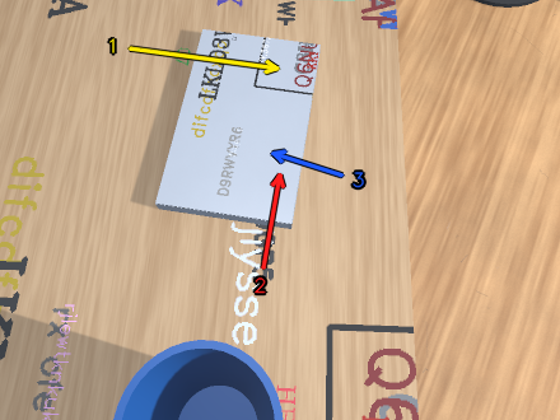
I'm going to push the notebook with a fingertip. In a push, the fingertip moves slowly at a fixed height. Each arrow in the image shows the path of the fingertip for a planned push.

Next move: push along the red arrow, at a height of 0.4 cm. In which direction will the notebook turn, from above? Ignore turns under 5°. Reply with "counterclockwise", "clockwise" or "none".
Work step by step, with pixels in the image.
The push goes from (263, 267) to (279, 175).
In the image, it goes mostly up.
The center of mass is at (244, 122).
The push's line passes right of the center of mass.
Pushing up, right of the center of mass, turns it counterclockwise.
Answer: counterclockwise
